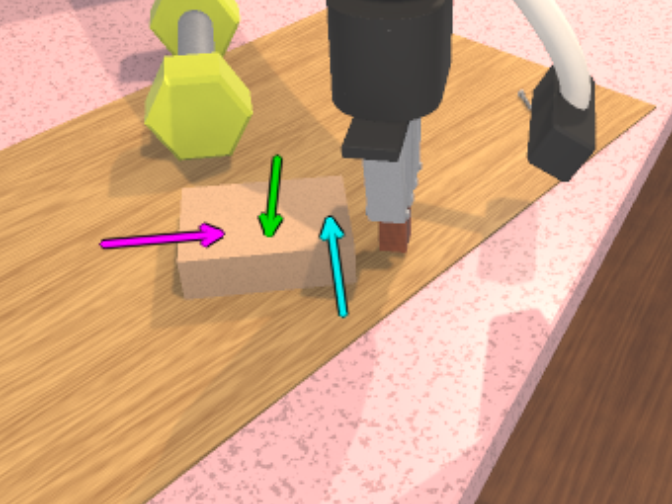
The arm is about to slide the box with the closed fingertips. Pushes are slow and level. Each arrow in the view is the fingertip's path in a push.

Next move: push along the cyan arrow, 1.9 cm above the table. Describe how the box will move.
It slides, and turns counterclockwise by about 35° (seen from above).
